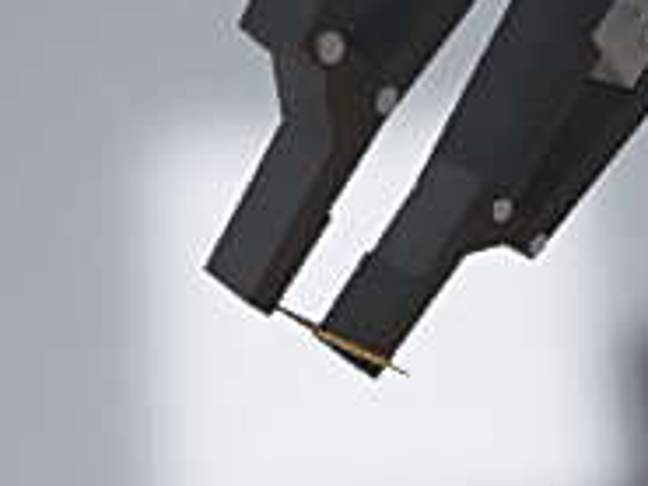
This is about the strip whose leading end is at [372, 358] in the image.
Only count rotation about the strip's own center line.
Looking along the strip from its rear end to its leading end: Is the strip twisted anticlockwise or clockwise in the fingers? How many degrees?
clockwise, 4.9 deg
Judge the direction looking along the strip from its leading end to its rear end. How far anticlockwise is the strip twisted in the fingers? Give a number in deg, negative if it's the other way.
4.9
